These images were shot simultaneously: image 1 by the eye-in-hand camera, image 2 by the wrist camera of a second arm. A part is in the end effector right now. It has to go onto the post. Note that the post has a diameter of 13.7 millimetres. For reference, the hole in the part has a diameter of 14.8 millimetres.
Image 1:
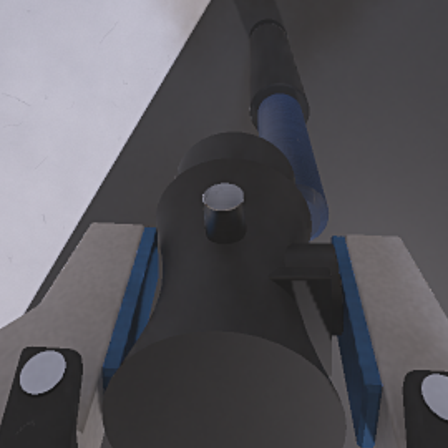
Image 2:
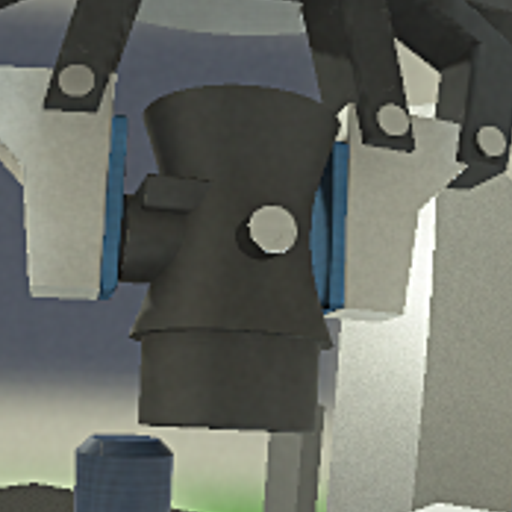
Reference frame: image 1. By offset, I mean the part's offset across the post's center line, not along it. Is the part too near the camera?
Yes

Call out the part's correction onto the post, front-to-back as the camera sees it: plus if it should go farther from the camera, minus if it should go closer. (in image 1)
+9.9 mm

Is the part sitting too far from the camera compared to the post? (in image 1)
No

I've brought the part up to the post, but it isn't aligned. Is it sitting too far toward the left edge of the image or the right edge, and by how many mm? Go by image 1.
The left edge, 11.6 mm

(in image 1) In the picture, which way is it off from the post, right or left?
left

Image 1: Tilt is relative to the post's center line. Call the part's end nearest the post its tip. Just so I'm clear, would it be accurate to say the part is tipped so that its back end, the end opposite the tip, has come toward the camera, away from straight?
No

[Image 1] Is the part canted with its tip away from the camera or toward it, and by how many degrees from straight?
Tip toward the camera, 5°

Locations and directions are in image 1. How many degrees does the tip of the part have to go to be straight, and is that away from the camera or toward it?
5°, away from the camera
